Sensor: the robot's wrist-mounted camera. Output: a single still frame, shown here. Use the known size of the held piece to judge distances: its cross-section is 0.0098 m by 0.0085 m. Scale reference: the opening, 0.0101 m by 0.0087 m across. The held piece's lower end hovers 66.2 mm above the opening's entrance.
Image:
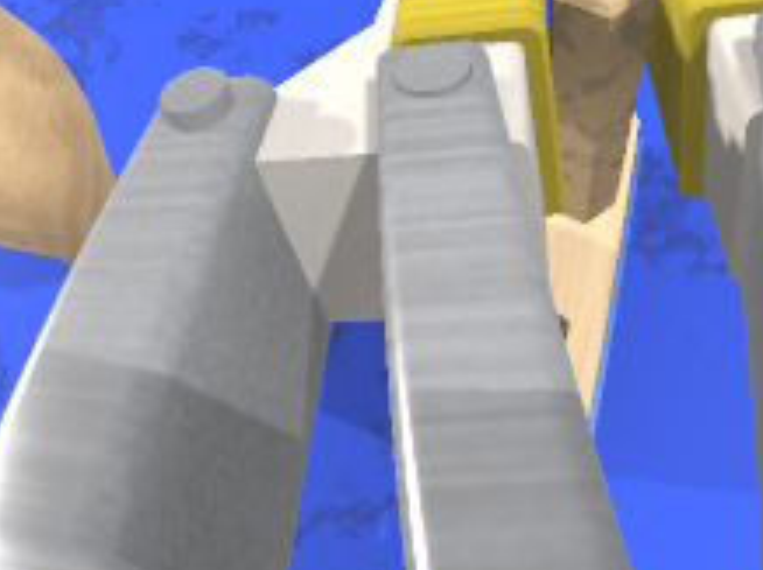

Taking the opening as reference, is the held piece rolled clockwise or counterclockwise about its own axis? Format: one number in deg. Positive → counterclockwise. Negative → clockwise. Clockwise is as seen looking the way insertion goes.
+16
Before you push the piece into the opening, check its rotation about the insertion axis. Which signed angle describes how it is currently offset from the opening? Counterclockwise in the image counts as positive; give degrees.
+16°
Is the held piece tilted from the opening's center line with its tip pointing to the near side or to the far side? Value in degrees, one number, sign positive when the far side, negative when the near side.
+3
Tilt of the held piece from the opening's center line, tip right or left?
Left
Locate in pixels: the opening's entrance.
(546, 329)
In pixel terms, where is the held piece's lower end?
(580, 191)
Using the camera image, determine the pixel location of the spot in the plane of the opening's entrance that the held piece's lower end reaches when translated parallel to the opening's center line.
(580, 326)
